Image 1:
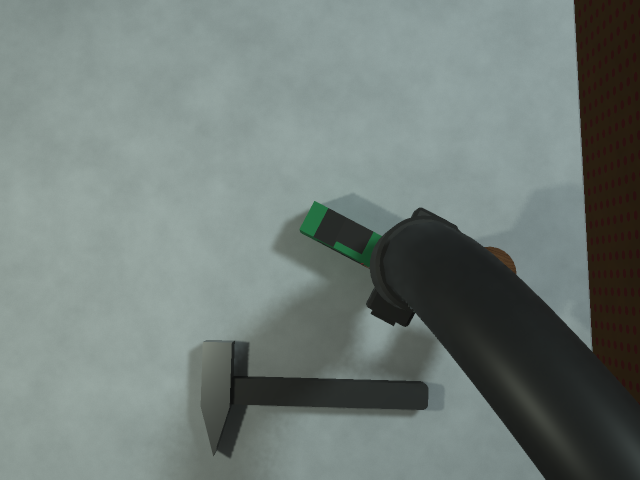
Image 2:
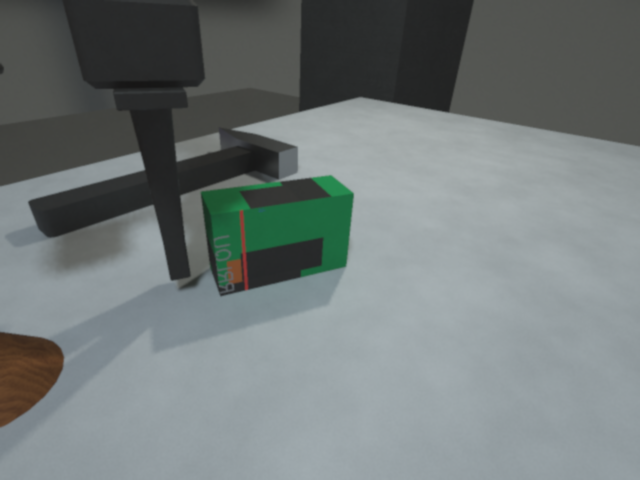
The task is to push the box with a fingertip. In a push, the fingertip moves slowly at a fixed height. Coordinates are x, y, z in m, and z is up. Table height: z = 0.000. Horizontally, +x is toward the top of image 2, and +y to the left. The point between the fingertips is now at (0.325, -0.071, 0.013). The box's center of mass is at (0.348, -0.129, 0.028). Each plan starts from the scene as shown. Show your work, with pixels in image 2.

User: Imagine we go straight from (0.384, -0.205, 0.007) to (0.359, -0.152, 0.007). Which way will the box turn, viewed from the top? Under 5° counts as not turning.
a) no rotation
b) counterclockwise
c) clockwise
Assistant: Center of mass: (279, 232)
Path: (383, 236) to (314, 251)
The line of the push goes through the center of mass.
That leaves almost no lever to turn it.
Answer: a

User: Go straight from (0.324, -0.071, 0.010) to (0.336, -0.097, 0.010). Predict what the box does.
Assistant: Center of mass: (279, 232)
Path: (179, 273) to (227, 263)
Looking along the push, its line passes 0.002 m left of the center of mass.
That leaves almost no lever to turn it.
Answer: It slides along with almost no turn.

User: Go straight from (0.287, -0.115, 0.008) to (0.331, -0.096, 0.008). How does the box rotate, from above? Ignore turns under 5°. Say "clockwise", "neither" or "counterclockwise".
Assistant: Center of mass: (279, 232)
Path: (241, 321) to (224, 271)
Looking along the push, its line passes 0.037 m left of the center of mass.
Pushing on the left turns it clockwise.
Answer: clockwise
